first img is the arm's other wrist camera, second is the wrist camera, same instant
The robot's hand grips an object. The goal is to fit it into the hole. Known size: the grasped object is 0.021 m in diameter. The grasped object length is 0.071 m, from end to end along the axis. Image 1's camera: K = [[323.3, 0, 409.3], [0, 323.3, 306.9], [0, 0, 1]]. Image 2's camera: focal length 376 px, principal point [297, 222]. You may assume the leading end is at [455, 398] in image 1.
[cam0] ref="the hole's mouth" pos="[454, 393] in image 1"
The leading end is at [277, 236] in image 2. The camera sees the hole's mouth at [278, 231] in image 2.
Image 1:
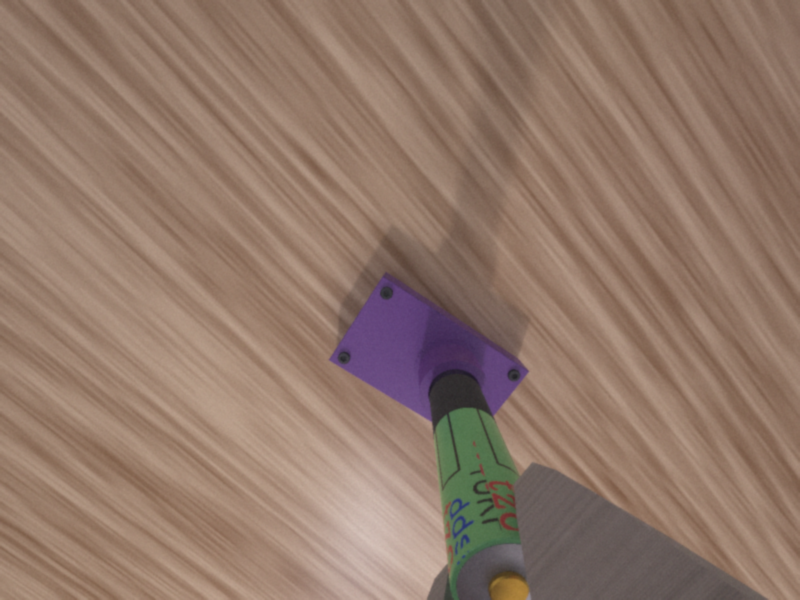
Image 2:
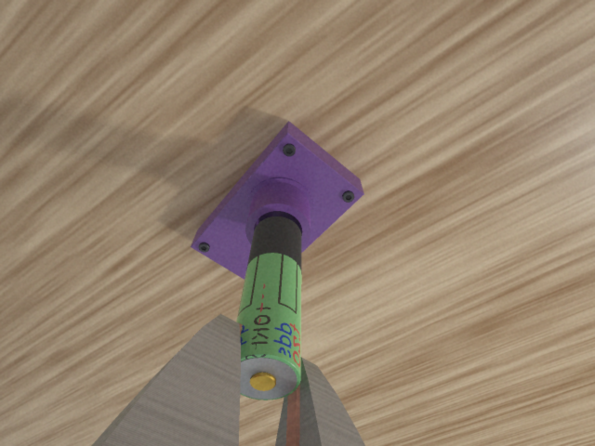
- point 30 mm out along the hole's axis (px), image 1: [467, 439]
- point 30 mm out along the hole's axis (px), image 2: [273, 276]
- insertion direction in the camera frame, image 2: [0.01, -0.54, 0.84]
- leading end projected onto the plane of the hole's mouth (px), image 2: [278, 231]
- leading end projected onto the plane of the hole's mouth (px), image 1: [454, 393]
